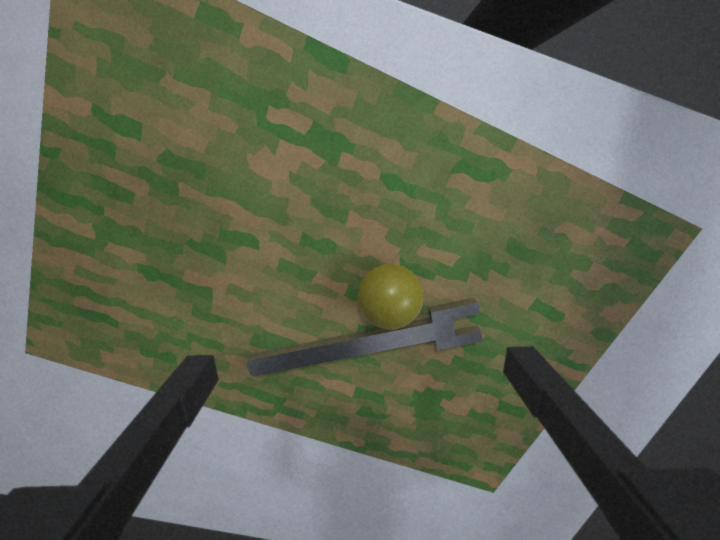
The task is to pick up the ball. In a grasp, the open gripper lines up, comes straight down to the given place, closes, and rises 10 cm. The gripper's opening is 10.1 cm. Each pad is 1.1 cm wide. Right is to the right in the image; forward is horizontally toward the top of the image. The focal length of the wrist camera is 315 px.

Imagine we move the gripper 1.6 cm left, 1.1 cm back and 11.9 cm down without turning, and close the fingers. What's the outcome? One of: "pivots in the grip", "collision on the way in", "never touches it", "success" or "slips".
collision on the way in

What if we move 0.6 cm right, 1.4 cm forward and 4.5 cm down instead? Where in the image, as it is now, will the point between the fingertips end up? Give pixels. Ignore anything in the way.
[372, 279]

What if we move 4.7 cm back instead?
[360, 462]

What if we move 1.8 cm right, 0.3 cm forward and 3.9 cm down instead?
[398, 306]

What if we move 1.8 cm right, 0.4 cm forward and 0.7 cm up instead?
[415, 365]
